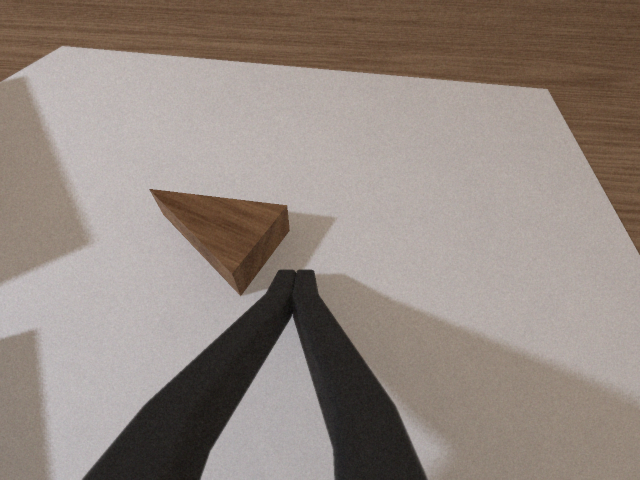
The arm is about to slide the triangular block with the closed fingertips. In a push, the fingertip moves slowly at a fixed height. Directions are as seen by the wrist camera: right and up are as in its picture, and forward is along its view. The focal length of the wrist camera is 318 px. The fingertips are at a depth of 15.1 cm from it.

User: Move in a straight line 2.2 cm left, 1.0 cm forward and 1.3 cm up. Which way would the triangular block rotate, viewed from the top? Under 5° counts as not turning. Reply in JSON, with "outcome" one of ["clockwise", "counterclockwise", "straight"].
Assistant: {"outcome": "straight"}
